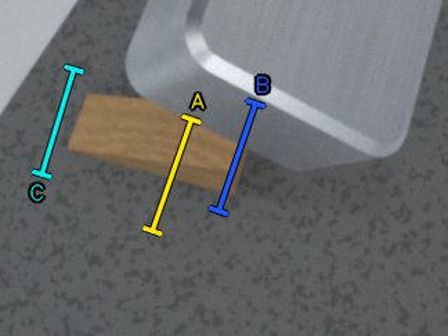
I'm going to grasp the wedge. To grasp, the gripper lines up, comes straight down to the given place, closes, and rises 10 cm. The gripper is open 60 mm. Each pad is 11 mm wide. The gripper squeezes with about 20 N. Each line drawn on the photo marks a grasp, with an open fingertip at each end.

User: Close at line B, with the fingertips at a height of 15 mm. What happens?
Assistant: It's held firmly, and lifts cleanly.
